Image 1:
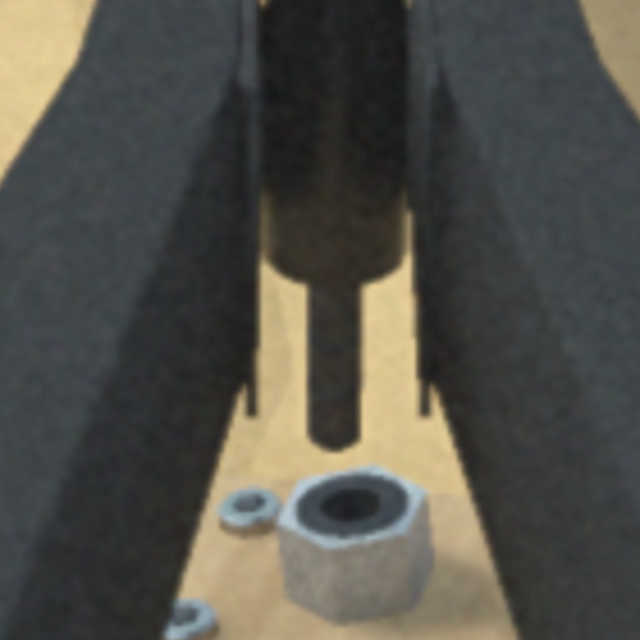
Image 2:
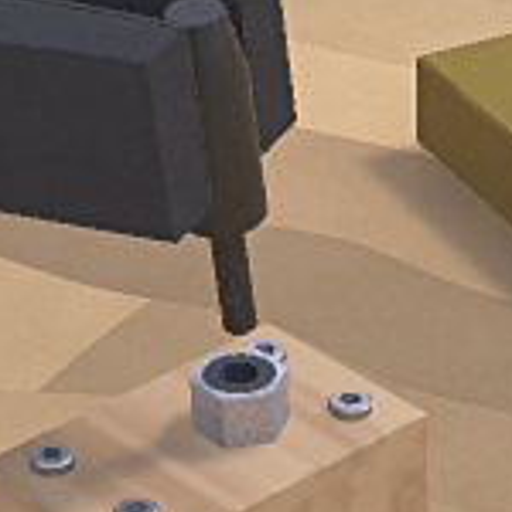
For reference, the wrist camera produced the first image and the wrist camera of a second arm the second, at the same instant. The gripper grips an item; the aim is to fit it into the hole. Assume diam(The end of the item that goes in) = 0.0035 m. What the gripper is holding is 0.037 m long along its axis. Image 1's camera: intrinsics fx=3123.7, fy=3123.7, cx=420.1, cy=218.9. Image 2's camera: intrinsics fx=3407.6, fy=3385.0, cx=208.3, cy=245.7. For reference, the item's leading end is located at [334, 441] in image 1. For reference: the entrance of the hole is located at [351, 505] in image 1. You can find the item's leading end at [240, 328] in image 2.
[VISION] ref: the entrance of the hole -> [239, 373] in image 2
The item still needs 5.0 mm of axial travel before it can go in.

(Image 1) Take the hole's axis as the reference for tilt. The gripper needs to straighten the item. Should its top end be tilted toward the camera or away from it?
away
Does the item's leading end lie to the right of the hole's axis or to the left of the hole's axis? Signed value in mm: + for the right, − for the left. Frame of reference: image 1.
-1
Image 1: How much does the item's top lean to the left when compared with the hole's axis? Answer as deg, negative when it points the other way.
-6
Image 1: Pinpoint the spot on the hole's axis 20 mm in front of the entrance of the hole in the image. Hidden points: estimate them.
[320, 233]
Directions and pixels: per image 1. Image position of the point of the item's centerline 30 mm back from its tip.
[335, 19]
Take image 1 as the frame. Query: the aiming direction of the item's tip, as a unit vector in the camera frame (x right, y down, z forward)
[-0.02, 0.87, 0.50]
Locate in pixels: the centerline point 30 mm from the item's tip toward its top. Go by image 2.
[203, 75]
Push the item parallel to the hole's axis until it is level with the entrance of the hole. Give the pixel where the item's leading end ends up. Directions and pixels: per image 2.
[242, 370]
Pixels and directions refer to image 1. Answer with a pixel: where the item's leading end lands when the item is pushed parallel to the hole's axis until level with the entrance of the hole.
[342, 507]
